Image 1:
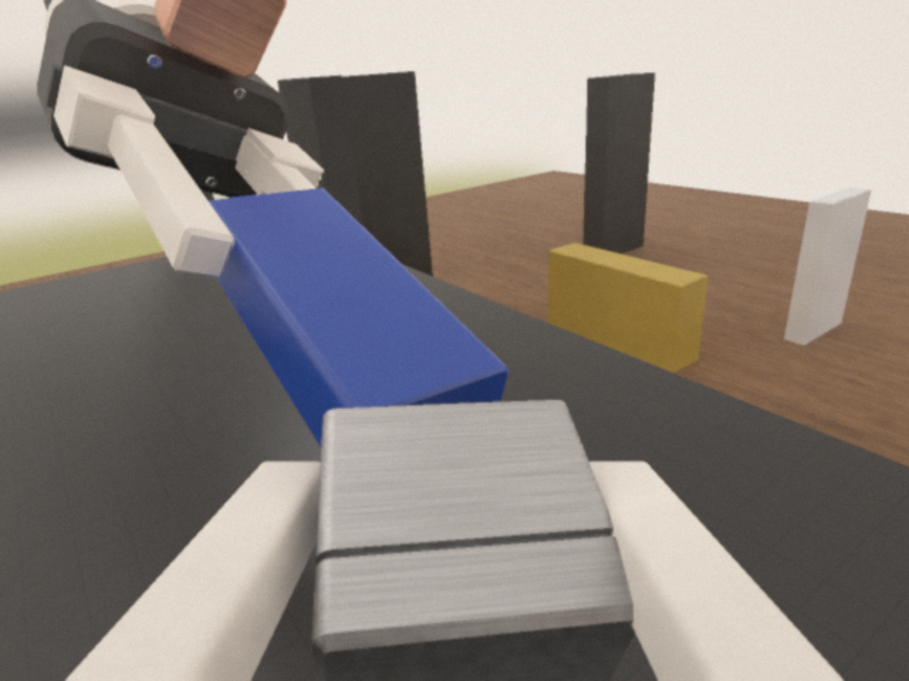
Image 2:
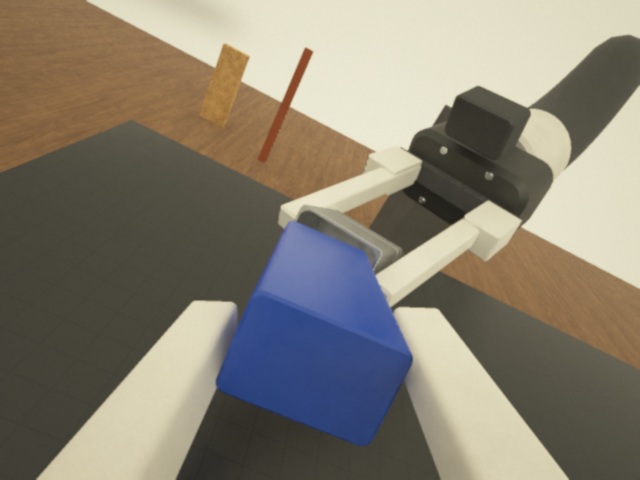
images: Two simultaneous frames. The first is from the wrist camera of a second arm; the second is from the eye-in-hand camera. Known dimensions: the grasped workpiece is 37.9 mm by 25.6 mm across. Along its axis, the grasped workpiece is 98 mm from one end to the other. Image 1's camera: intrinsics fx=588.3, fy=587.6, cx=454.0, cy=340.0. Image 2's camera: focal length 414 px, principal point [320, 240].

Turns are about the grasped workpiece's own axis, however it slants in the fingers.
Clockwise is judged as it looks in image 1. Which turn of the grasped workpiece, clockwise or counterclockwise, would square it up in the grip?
clockwise
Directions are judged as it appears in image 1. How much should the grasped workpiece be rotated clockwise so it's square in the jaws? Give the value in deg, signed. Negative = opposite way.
22
